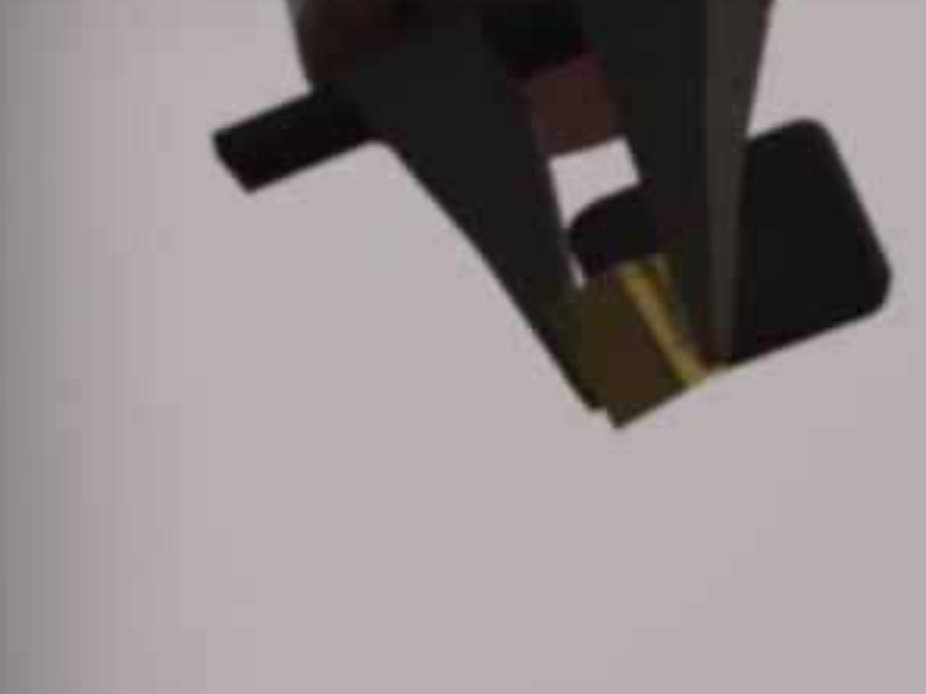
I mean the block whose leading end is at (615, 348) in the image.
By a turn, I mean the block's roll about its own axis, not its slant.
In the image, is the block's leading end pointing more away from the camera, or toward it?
toward

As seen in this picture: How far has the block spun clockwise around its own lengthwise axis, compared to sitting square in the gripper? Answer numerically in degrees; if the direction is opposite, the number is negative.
-8

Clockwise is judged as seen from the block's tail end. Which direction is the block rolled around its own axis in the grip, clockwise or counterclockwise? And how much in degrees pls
clockwise, 8 degrees

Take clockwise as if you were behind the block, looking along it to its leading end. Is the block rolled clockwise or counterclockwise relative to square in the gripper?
clockwise

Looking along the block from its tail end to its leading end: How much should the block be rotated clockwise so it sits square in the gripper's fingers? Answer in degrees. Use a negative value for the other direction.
-8
